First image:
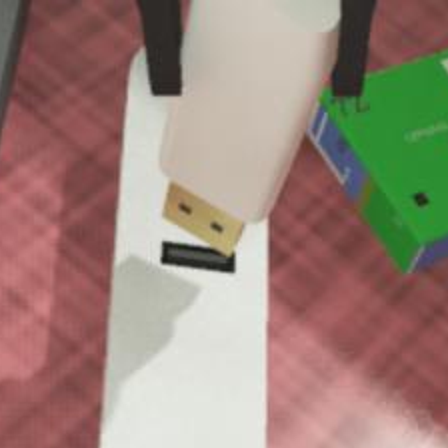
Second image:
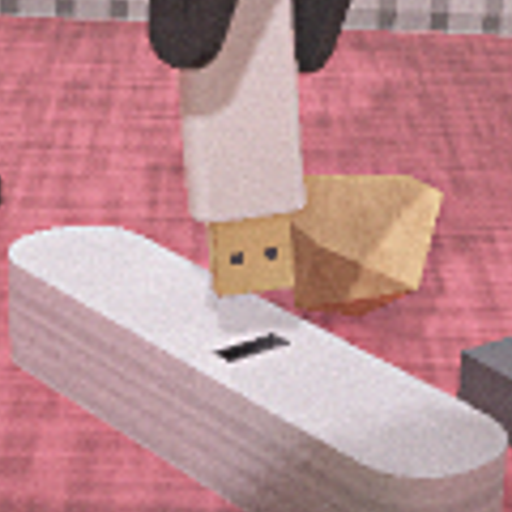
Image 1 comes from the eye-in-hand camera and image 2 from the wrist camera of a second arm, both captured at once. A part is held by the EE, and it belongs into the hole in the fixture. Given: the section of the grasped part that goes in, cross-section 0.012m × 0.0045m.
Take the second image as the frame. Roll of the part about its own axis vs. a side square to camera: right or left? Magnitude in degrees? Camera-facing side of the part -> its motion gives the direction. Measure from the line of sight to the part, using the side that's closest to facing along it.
right, 14°

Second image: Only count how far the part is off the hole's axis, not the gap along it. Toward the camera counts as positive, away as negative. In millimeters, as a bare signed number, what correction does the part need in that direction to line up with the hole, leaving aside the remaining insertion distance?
1

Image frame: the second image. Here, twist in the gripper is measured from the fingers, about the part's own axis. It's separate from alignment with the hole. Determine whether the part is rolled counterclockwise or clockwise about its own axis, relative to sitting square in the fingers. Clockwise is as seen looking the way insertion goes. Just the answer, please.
clockwise

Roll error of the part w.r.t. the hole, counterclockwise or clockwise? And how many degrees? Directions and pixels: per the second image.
clockwise, 24°

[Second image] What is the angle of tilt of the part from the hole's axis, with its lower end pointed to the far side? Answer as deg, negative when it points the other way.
-6

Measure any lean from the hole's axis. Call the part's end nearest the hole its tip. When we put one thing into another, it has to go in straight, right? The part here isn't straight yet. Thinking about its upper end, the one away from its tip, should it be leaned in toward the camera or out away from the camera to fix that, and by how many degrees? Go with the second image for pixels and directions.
In toward the camera, 6 degrees.

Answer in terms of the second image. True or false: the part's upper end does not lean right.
true
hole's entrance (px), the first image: (198, 257)
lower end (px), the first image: (201, 226)
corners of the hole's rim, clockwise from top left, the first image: (161, 239), (236, 250), (235, 274), (160, 264)
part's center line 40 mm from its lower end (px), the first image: (258, 49)
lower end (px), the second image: (253, 288)
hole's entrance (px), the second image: (252, 347)
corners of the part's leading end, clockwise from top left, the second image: (211, 290), (287, 278), (295, 286), (218, 298)
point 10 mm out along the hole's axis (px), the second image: (254, 287)
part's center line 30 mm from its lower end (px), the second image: (238, 92)
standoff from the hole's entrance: 0.009 m
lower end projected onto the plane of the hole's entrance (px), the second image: (251, 343)
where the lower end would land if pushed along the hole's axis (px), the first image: (193, 263)
